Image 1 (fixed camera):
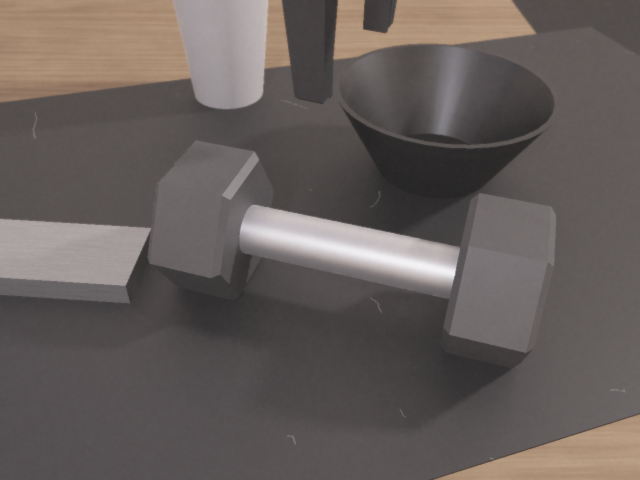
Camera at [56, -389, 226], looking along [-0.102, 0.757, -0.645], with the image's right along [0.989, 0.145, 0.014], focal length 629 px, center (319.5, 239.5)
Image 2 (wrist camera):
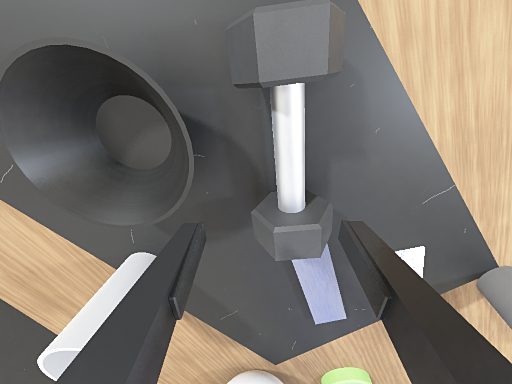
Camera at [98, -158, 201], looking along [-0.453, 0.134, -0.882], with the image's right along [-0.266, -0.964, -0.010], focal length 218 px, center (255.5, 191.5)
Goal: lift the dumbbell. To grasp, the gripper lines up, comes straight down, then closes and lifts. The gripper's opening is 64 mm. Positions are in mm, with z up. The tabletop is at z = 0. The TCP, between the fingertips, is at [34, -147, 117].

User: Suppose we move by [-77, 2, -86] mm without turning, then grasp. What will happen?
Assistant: A finger hits the dumbbell on the way in.
